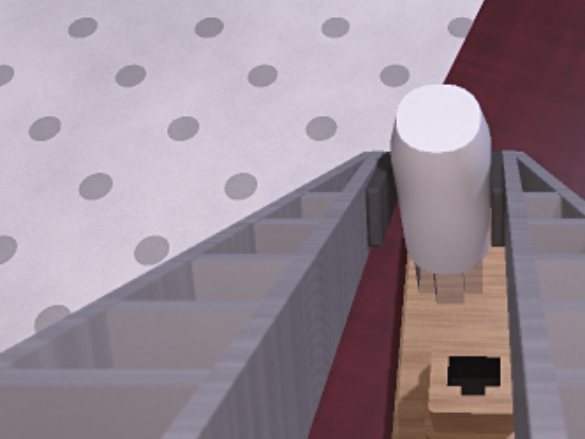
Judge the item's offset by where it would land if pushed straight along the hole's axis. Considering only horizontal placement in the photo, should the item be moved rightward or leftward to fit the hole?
It should be moved rightward.
